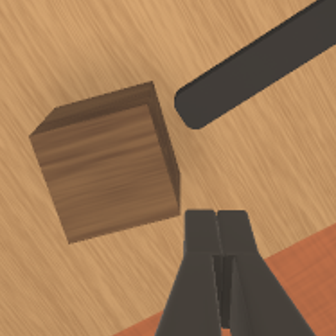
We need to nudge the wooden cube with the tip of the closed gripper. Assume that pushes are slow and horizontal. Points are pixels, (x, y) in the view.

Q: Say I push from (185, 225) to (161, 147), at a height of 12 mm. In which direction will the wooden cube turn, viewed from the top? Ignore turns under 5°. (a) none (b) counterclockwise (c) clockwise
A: b
